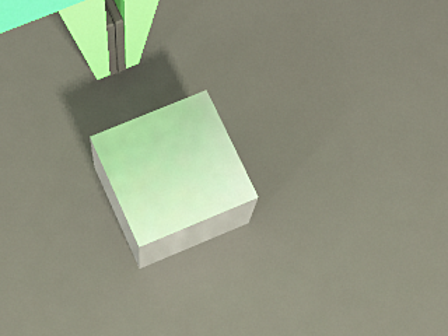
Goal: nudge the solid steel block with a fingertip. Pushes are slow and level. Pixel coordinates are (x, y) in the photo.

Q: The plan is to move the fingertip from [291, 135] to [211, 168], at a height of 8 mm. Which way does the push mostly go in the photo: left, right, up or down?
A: left

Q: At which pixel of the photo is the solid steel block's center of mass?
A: [172, 181]

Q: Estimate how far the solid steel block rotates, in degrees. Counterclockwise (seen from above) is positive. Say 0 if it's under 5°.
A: 0
